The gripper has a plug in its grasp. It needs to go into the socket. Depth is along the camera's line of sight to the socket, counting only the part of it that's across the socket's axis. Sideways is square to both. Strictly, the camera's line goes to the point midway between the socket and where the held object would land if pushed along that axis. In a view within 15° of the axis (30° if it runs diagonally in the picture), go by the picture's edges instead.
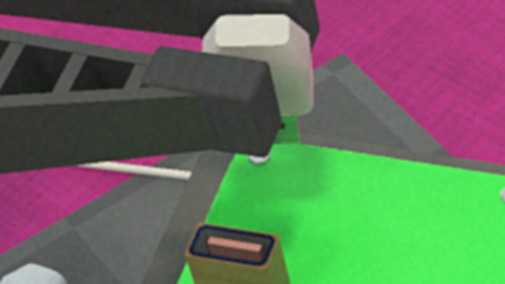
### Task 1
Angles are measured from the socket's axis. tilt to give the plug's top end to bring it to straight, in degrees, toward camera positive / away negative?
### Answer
-4°

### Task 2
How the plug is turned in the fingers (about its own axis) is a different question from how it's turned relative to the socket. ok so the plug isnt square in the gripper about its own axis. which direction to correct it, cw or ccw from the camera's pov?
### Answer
cw

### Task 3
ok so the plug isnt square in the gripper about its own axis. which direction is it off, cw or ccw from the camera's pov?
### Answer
ccw

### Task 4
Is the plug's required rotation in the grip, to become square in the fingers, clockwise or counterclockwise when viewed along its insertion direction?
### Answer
Clockwise

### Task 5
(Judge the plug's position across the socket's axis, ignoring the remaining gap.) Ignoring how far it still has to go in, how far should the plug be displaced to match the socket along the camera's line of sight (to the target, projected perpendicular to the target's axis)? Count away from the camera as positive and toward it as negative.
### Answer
-22.1 mm

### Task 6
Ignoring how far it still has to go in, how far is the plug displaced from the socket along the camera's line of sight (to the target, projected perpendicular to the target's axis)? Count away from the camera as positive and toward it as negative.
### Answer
+22.1 mm

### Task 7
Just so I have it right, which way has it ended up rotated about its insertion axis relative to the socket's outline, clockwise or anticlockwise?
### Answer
Anticlockwise

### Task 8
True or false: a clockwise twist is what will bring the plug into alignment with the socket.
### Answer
True

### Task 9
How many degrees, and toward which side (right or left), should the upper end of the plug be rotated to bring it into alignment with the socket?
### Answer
3° to the left

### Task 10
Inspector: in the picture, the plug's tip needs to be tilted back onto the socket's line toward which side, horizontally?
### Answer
Right

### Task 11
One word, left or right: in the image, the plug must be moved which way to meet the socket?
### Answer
left

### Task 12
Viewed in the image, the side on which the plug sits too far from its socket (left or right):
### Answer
Right

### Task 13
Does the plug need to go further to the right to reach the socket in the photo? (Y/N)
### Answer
N
